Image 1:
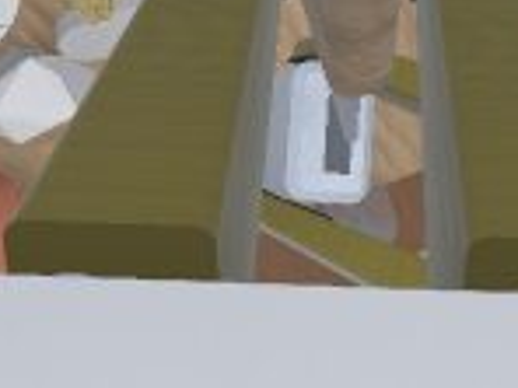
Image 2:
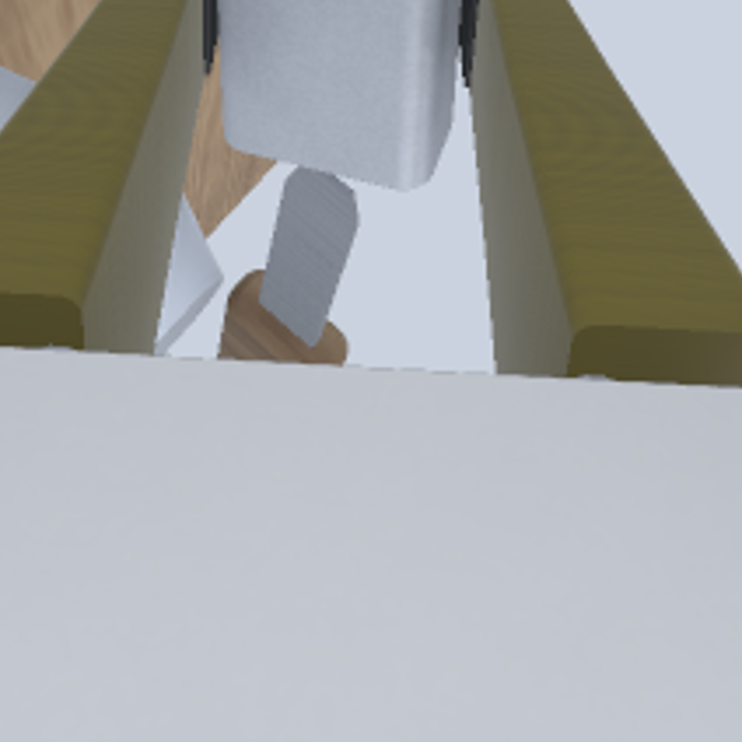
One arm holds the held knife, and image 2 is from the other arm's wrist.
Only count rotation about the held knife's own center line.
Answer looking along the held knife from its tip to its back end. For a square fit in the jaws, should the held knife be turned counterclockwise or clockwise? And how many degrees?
19° counterclockwise
